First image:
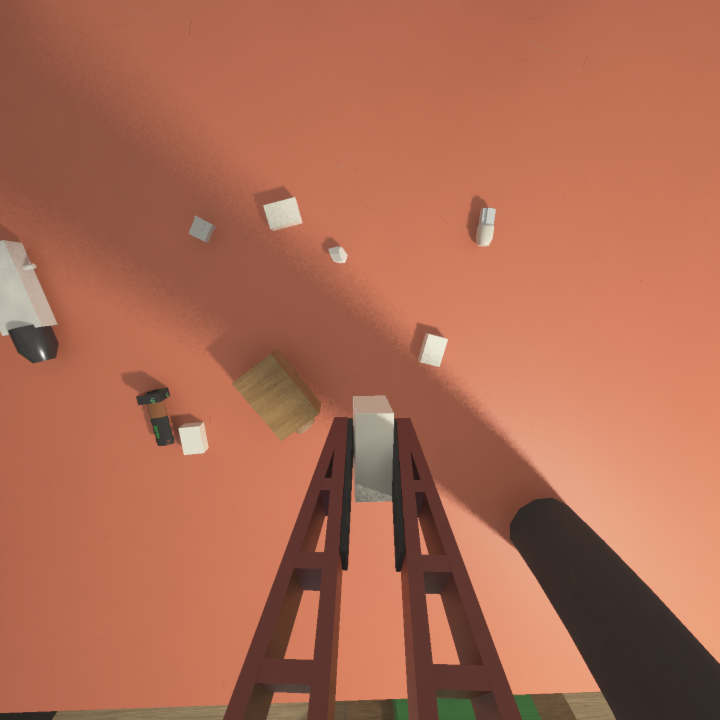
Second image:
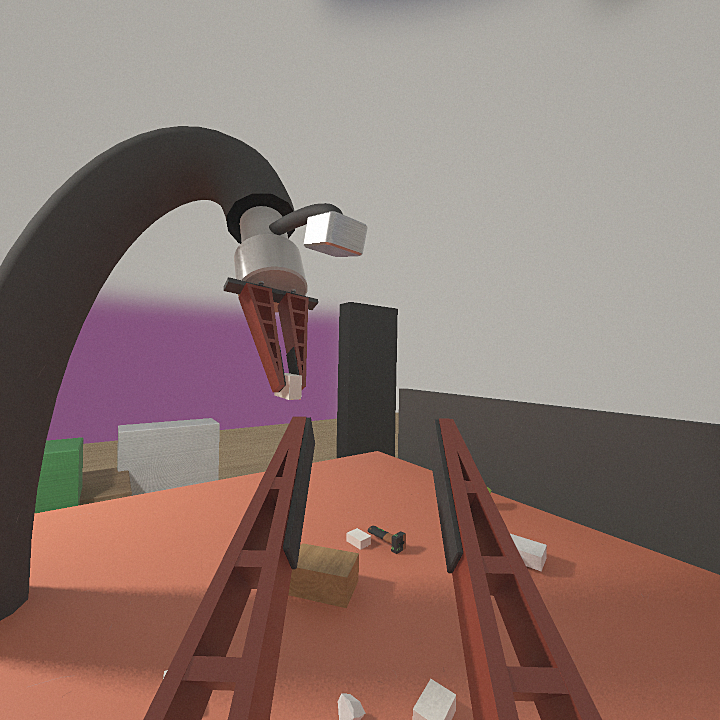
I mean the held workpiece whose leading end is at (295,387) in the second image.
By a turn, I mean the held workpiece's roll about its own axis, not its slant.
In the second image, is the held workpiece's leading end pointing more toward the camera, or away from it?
toward
